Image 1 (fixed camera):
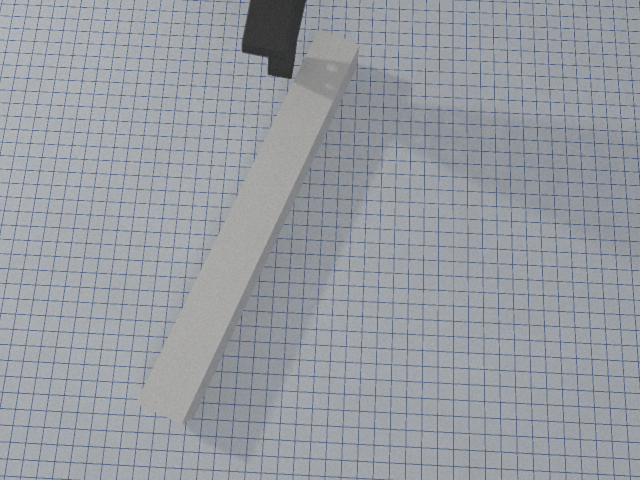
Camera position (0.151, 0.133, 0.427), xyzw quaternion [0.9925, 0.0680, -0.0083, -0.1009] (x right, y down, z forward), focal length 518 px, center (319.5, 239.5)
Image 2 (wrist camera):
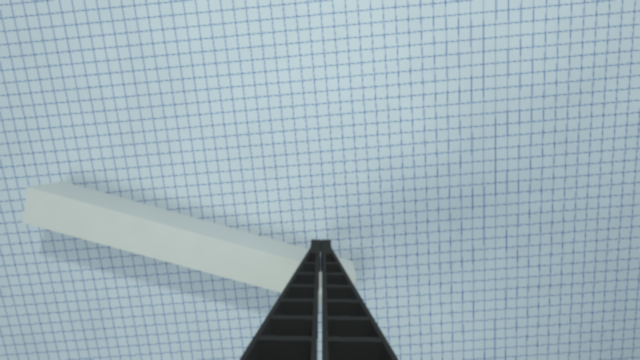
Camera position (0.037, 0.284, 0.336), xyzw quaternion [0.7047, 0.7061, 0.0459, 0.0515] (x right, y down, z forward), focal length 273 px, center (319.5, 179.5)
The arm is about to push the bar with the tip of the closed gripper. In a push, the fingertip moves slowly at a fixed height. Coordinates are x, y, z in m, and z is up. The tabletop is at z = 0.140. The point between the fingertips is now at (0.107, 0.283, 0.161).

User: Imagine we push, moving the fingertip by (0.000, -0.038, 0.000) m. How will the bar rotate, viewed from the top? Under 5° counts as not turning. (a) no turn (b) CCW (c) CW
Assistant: a
